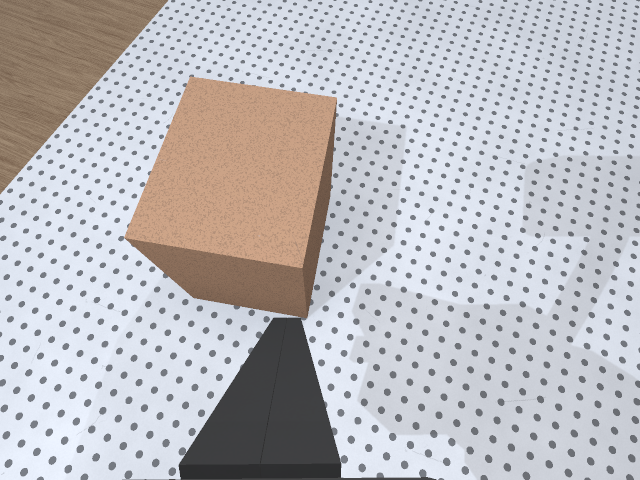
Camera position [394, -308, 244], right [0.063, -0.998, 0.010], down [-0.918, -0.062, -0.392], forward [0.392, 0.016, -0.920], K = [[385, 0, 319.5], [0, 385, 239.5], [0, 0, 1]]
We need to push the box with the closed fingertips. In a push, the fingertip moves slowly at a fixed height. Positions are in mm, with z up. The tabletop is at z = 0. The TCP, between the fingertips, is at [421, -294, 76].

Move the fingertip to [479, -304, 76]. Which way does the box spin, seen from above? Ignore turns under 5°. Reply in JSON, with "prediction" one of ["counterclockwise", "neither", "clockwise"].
{"prediction": "counterclockwise"}

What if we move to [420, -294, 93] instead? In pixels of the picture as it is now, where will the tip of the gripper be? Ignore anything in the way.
[284, 328]

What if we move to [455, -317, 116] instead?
[350, 225]

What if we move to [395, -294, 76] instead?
[281, 397]

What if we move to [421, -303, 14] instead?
[310, 351]
